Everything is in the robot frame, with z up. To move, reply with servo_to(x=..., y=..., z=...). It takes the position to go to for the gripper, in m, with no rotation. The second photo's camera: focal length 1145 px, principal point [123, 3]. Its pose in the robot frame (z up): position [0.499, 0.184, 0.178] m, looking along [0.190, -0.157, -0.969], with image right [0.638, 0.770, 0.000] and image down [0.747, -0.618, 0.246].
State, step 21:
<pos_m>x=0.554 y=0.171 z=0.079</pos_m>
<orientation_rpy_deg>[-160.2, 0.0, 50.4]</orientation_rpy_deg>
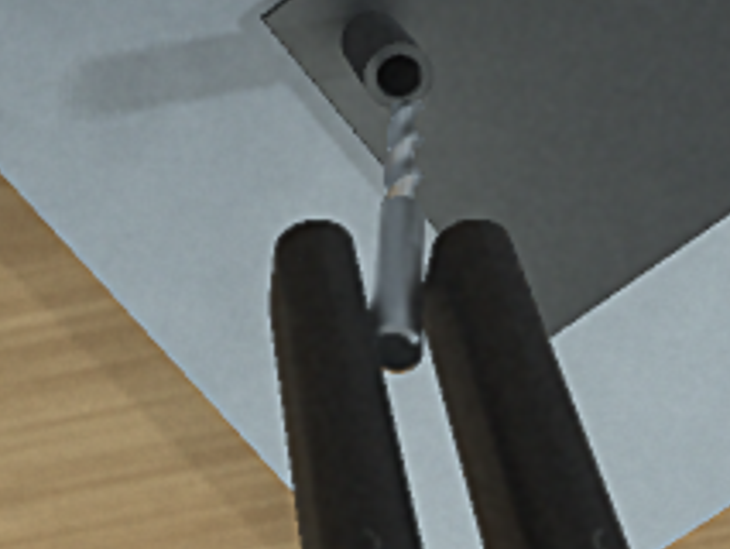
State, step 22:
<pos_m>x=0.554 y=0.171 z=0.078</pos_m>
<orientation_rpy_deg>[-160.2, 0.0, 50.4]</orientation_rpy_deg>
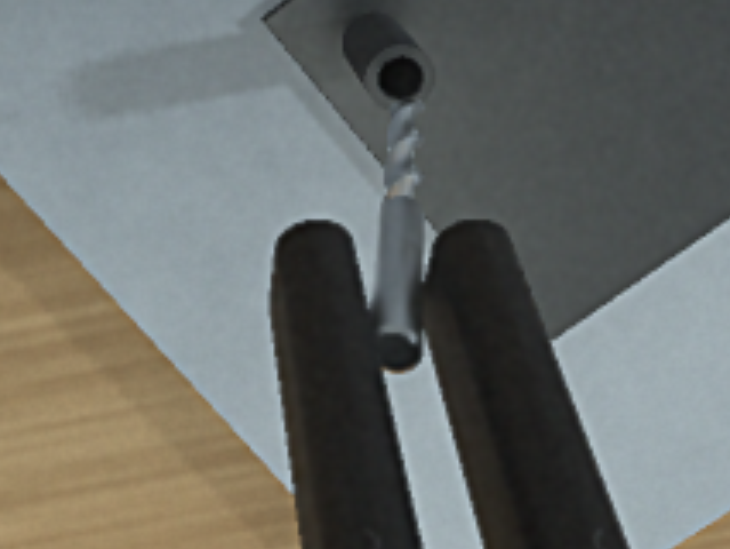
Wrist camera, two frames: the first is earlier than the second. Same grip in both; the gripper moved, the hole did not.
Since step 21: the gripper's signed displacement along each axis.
x=0.000 y=0.000 z=-0.001

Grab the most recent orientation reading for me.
[-160.2, 0.0, 50.4]

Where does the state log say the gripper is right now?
x=0.554 y=0.171 z=0.078
